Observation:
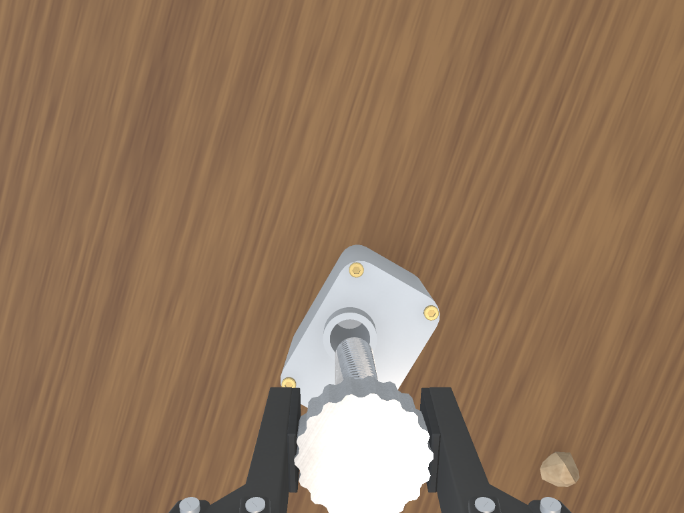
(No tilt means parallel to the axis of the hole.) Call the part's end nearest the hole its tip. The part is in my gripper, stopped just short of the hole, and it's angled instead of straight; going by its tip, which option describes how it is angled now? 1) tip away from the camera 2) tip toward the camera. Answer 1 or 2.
2

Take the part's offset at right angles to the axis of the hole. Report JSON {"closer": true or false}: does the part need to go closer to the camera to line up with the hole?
{"closer": true}

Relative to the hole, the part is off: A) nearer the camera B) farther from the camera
B

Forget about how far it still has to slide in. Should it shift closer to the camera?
Yes

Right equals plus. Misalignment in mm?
1.5 mm
